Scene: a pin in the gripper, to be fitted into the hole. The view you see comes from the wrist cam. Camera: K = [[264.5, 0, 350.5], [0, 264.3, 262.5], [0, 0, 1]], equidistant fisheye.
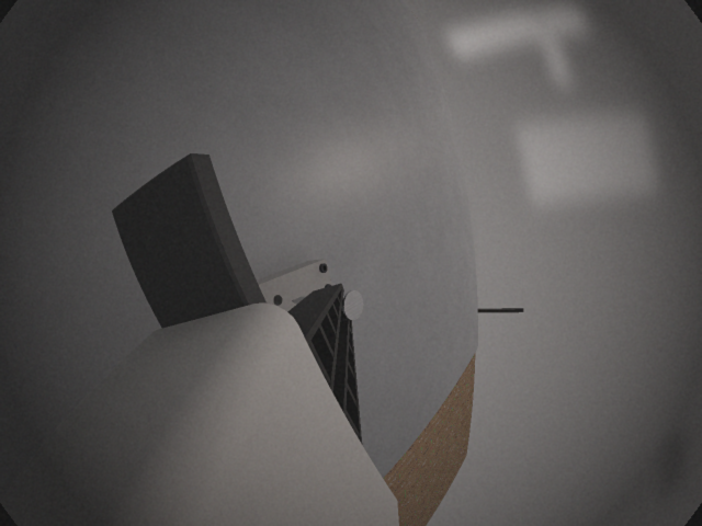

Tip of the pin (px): [292, 301]
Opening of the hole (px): [277, 300]
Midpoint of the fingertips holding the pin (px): [332, 299]
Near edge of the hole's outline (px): [273, 299]
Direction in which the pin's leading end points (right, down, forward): [-0.76, 0.06, 0.65]
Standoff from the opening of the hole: 14.8 mm
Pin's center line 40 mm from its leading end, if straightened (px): [348, 304]
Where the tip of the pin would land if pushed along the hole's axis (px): [277, 300]
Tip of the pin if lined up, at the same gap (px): [293, 301]

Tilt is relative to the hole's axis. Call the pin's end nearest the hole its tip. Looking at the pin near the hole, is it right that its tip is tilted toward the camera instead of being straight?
No

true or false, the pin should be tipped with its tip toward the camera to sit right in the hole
true

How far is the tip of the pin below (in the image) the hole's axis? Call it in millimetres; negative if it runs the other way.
-0.1
